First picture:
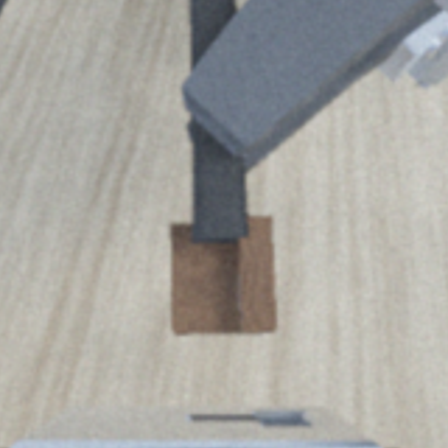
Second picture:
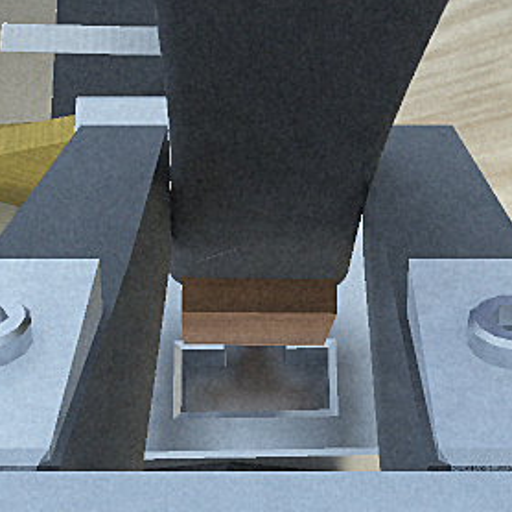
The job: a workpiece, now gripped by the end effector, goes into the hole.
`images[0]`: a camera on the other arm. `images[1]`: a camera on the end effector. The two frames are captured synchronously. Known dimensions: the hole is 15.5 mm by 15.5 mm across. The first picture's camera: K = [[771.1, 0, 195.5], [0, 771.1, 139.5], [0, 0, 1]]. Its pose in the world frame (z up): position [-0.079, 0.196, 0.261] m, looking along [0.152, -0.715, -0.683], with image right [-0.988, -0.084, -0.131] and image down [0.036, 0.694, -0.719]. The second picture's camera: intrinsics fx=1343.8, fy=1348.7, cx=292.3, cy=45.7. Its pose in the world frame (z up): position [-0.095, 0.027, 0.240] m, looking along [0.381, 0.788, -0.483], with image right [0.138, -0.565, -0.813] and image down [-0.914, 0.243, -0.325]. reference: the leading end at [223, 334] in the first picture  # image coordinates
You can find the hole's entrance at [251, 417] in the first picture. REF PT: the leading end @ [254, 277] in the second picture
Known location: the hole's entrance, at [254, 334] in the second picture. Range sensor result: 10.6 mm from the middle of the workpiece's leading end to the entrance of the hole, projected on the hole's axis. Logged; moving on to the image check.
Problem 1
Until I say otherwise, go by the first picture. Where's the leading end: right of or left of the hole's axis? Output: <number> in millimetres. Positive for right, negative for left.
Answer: -3.6
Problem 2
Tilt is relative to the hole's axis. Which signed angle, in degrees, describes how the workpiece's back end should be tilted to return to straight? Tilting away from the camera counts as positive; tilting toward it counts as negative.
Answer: -2°
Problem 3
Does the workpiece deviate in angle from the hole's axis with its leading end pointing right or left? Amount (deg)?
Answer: right, 1 deg
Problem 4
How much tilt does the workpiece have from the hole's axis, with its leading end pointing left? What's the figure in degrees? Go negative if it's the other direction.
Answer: -1
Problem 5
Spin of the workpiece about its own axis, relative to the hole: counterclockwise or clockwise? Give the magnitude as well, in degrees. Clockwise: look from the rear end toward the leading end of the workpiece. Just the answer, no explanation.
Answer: clockwise, 1 deg
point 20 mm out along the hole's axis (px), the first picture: [248, 263]
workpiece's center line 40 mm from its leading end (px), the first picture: [214, 54]
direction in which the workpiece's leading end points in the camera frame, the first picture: [0.02, 0.97, -0.26]
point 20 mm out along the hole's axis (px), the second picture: [255, 294]
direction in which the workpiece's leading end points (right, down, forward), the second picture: [-0.06, 0.40, 0.91]
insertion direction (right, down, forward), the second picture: [-0.03, 0.38, 0.92]
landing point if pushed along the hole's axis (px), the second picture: [254, 299]
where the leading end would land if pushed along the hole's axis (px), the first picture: [223, 417]
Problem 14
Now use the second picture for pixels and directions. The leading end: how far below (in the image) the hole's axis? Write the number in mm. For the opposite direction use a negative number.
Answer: -3.6
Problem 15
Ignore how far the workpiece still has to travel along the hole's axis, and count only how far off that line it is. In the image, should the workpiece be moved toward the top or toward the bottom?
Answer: Bottom
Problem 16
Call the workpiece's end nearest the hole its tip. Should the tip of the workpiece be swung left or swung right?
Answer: It should be swung right.
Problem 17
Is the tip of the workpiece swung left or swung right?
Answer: It's swung left.
